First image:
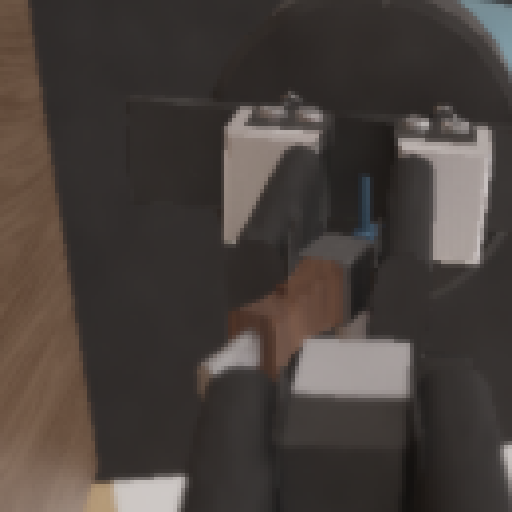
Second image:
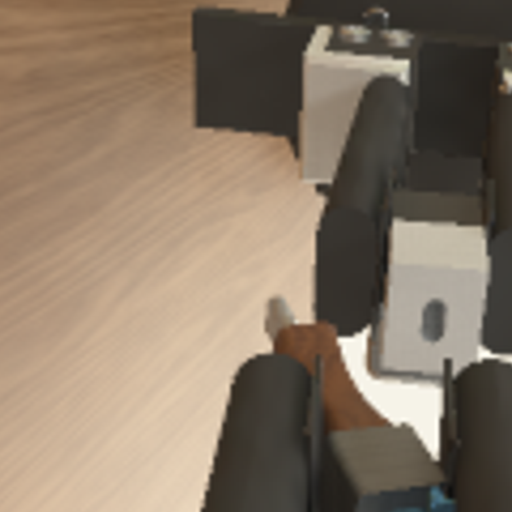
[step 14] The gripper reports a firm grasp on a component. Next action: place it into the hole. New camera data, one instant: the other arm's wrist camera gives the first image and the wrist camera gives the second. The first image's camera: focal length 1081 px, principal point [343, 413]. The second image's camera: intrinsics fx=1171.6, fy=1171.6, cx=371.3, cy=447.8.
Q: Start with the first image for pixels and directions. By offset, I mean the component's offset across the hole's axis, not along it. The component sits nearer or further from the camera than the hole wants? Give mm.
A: Further, 8.3 mm.
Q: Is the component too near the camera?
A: No
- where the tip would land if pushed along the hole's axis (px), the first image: [195, 412]
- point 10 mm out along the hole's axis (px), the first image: [362, 361]
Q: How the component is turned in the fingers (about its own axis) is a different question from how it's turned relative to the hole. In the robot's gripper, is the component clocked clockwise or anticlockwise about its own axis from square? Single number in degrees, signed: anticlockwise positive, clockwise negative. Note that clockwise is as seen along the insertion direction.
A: -4
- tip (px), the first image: [206, 385]
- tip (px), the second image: [274, 315]
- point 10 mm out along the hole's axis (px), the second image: [435, 359]
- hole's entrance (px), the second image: [433, 321]
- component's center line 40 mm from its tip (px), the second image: [381, 499]
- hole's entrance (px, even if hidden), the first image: [357, 398]
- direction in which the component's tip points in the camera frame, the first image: [-0.43, 0.45, -0.78]
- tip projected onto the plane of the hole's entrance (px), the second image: [279, 288]
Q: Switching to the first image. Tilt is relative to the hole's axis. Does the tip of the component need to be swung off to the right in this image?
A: Yes.
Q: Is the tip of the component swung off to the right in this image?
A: No.
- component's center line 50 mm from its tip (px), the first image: [360, 259]
